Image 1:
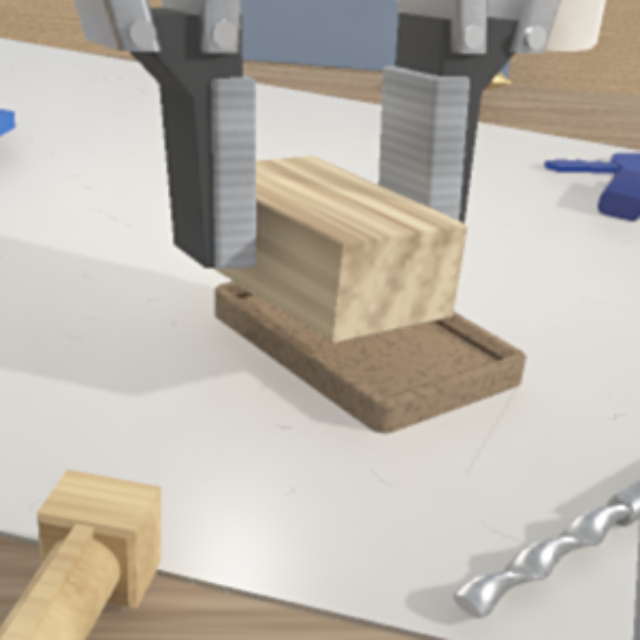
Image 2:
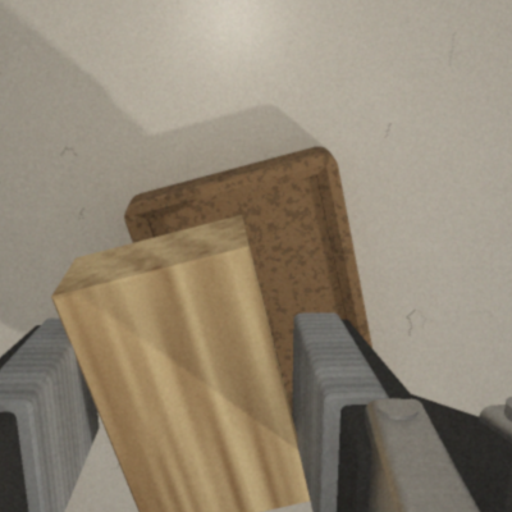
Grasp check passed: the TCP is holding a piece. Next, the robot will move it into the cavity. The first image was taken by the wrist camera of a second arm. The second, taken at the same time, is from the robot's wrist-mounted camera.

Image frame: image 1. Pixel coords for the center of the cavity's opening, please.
(367, 319)

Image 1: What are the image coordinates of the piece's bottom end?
(317, 286)

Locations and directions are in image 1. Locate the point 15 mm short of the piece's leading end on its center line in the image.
(324, 219)

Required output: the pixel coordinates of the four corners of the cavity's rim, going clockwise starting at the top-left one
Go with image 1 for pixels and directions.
(234, 288), (351, 260), (506, 352), (386, 392)

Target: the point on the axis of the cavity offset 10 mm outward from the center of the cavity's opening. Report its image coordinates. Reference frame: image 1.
(371, 280)

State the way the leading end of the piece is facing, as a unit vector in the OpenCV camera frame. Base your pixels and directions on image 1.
[-0.11, 0.85, 0.51]

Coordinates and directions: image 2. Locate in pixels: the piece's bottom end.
(195, 354)

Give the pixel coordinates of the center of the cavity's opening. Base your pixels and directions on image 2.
(263, 317)

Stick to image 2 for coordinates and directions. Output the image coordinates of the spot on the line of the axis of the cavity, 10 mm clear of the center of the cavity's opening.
(265, 340)

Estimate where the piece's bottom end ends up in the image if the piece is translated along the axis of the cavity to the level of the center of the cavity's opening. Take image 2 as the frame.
(198, 328)

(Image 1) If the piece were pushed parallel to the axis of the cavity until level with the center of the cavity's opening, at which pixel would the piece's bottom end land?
(313, 331)

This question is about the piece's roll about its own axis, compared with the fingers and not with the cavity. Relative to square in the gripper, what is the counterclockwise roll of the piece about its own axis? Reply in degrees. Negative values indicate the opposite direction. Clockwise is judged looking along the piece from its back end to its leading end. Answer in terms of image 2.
13

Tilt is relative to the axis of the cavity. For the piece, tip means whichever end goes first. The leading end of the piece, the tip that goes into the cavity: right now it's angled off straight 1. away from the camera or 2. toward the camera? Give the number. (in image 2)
1

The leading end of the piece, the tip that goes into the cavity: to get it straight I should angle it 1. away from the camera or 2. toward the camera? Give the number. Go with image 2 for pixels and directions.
2

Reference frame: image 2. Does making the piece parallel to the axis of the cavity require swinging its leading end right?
Yes

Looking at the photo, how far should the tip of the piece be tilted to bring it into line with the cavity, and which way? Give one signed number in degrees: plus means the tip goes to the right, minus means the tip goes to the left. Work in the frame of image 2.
2°

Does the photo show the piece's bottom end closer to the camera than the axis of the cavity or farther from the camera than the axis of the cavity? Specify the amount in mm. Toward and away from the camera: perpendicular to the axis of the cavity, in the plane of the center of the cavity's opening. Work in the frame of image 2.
3 mm farther

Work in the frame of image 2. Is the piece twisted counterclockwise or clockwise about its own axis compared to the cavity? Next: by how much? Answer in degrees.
1 degree clockwise

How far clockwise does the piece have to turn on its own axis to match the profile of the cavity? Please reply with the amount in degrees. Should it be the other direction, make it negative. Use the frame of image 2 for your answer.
-1

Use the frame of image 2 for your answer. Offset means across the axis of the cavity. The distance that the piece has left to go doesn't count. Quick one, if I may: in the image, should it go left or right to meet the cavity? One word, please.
right

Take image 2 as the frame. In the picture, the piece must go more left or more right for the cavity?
More right
